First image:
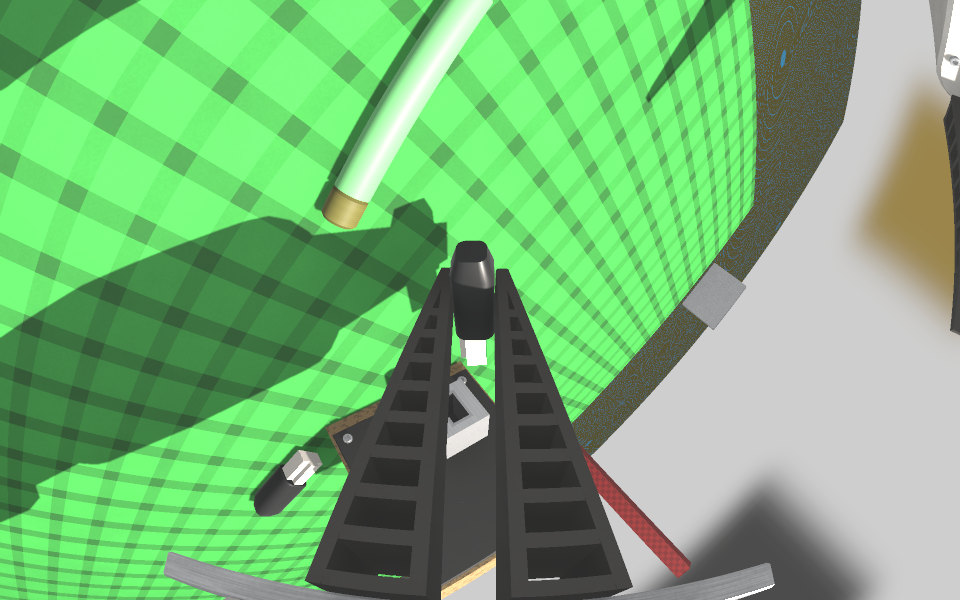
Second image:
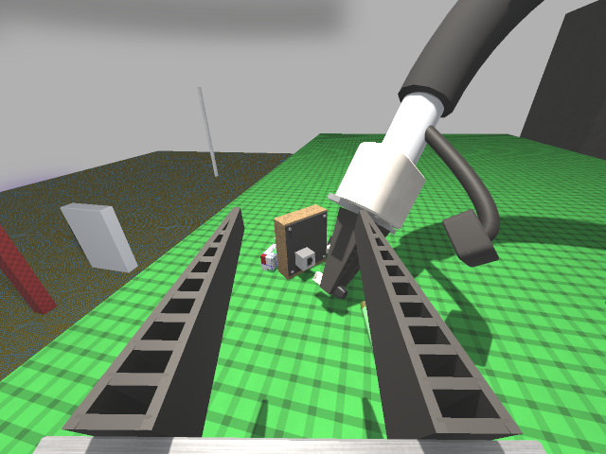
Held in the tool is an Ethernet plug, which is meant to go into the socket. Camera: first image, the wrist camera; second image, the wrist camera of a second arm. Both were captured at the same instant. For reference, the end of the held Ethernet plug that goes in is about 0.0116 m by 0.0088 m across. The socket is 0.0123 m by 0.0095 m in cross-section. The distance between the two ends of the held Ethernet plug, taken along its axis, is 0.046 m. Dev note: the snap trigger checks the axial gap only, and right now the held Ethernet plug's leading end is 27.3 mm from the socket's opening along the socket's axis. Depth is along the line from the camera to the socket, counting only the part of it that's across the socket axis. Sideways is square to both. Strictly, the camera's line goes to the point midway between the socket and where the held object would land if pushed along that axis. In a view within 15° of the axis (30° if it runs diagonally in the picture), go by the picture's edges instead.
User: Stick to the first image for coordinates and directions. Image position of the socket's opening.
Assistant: [453, 407]
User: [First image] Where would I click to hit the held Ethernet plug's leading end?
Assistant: [477, 352]
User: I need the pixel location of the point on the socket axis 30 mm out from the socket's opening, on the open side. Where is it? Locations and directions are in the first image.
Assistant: [451, 361]
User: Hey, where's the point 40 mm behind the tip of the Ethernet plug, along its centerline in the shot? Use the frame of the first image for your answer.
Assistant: [472, 268]
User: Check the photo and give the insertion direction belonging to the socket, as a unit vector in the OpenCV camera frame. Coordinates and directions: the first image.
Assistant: [-0.03, 0.72, 0.69]
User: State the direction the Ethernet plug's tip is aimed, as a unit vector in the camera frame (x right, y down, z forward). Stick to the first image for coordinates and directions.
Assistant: [0.03, 0.69, 0.72]
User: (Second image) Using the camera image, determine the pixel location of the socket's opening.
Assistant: [309, 261]
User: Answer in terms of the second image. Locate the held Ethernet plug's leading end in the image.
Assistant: [316, 275]
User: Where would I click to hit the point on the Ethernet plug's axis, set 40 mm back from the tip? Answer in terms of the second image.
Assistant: [340, 292]
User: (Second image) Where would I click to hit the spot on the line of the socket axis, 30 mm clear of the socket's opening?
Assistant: [324, 272]
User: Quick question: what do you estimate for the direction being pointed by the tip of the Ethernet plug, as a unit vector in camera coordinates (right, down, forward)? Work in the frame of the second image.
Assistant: [-0.66, -0.34, 0.67]
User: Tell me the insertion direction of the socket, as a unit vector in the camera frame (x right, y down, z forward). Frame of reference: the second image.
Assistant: [-0.61, -0.36, 0.71]
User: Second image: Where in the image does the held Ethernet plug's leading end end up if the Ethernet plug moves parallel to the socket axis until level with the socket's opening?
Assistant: [302, 265]
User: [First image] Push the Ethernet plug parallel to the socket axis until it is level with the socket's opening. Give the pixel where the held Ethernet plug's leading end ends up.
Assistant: [475, 394]
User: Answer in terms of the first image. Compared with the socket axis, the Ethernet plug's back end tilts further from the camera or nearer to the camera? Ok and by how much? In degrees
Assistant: nearer, 2 degrees
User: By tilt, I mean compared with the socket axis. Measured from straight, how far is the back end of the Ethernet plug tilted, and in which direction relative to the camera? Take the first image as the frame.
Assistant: 2°, toward the camera
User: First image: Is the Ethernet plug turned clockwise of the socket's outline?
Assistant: Yes.
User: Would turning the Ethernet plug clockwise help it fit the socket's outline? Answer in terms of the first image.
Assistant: No.
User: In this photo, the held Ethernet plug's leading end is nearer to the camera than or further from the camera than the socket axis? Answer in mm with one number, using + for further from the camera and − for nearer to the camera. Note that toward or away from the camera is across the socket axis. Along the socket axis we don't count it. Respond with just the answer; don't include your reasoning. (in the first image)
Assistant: +6.3
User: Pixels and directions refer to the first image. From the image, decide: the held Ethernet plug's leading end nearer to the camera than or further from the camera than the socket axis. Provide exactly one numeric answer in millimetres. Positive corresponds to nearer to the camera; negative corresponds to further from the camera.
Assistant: -6.3
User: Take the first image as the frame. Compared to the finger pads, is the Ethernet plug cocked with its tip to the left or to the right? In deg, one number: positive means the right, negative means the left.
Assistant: +3
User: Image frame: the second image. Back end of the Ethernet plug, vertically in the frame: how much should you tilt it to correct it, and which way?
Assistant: 3°, down
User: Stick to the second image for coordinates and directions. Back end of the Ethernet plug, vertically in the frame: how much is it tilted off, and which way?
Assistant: 3°, up
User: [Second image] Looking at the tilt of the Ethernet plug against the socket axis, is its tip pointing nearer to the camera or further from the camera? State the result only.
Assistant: nearer
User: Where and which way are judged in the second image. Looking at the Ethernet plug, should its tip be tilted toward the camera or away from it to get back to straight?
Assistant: away
